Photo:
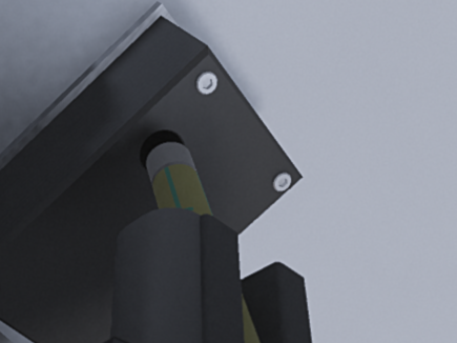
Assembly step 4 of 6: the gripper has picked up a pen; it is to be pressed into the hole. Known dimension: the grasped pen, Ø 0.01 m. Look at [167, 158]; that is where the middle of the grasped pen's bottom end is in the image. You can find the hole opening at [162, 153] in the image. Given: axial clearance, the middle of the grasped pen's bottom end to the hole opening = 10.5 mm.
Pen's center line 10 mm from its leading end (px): [177, 186]
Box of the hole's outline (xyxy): [140, 130, 184, 174]
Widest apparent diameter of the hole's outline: 47 px
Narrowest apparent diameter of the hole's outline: 40 px
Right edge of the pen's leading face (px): [185, 157]
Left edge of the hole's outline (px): [140, 156]
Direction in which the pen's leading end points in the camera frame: [-0.21, -0.71, 0.67]
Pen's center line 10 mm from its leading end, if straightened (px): [184, 177]
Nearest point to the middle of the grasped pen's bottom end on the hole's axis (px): [178, 170]

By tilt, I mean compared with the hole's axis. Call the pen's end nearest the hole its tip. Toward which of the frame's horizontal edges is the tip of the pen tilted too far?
Toward the top edge

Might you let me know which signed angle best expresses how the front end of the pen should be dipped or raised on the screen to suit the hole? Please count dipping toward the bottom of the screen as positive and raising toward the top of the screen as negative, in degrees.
+12°

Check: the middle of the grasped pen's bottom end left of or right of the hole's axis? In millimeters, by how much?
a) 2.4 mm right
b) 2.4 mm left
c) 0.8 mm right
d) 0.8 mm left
b

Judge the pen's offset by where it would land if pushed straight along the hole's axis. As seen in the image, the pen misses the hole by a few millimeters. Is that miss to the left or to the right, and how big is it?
To the left, 2.4 mm

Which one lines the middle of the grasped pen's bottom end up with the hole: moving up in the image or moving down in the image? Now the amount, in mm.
3.3 mm down

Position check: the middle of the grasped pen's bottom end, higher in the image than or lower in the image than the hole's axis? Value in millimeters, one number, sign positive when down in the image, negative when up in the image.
-3.3
